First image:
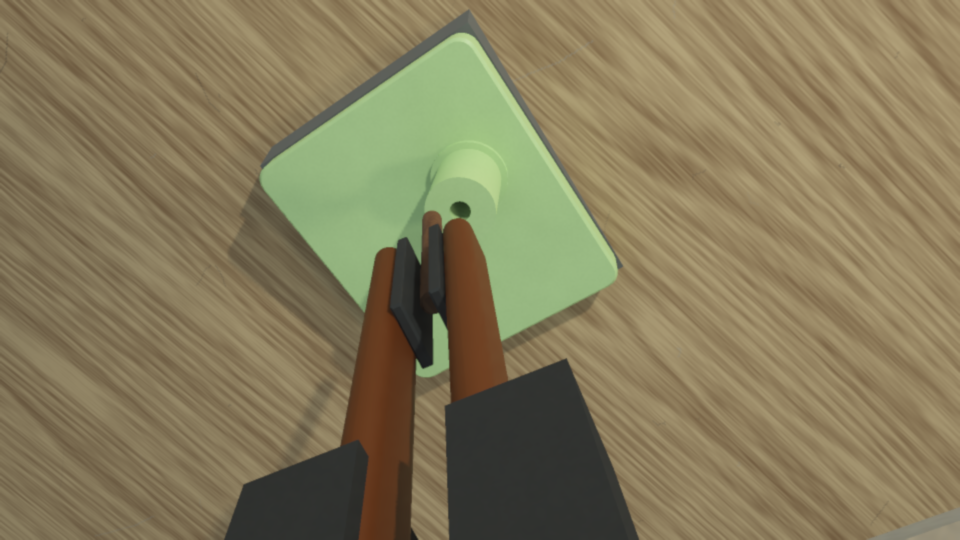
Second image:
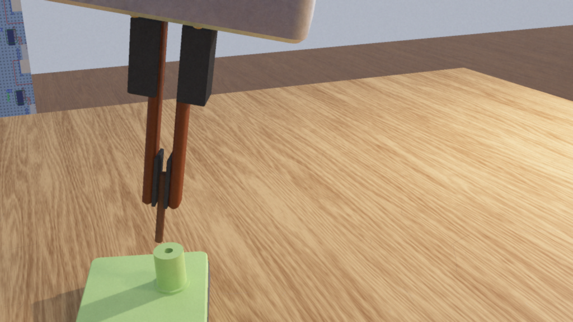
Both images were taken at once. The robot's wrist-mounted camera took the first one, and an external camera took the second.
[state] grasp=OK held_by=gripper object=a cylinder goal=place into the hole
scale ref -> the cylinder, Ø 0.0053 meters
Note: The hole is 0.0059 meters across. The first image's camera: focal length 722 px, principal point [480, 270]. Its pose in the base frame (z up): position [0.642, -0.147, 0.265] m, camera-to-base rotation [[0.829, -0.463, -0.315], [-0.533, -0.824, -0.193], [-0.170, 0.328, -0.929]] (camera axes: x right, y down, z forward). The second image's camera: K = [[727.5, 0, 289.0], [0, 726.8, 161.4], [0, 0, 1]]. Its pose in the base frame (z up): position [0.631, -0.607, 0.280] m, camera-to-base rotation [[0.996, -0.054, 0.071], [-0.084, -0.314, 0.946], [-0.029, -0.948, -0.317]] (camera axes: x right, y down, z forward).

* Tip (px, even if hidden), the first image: [432, 218]
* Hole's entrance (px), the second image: [168, 250]
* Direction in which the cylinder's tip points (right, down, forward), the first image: [-0.06, -0.40, 0.92]
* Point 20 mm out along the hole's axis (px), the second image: [165, 224]

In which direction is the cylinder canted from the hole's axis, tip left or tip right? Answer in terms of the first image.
Left

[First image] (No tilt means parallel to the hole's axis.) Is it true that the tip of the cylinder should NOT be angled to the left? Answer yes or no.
yes
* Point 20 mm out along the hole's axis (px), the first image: [451, 242]
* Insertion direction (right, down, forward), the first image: [0.08, -0.45, 0.89]
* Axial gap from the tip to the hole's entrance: 5 mm

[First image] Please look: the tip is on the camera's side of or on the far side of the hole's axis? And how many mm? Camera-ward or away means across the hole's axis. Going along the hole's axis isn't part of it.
2 mm to the far side

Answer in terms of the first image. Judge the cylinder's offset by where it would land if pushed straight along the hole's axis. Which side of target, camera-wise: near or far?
Far.
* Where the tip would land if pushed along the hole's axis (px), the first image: [434, 211]

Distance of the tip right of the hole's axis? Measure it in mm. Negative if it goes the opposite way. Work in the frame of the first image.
-7

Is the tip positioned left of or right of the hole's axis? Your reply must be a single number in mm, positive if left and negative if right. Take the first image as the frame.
7
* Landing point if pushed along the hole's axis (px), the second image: [159, 248]

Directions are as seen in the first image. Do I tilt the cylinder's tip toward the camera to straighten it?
Yes.

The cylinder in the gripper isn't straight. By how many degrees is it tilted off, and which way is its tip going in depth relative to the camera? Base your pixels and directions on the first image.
6°, tip away from the camera
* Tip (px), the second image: [158, 241]
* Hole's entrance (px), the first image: [460, 211]
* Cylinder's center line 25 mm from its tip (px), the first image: [432, 253]
